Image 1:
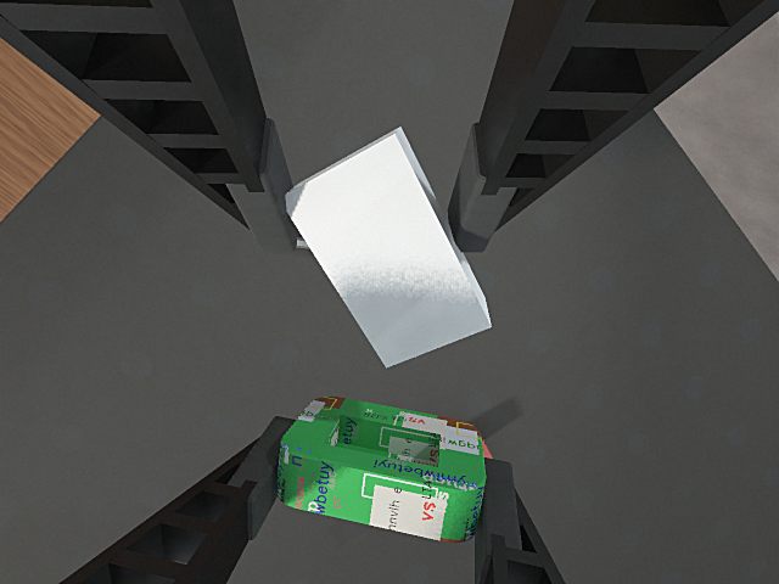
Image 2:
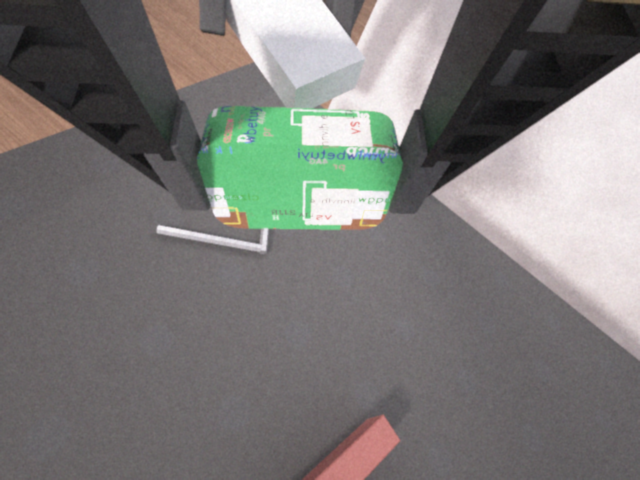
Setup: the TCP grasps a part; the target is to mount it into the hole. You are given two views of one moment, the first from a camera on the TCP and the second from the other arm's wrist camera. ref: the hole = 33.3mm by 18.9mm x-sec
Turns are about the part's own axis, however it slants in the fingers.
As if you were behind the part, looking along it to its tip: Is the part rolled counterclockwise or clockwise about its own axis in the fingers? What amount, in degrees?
clockwise, 9°
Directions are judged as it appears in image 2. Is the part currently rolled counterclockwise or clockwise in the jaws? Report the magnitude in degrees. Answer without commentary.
counterclockwise, 9°
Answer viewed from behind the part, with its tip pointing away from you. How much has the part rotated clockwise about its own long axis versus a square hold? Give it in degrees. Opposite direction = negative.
9
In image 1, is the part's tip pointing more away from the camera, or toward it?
away
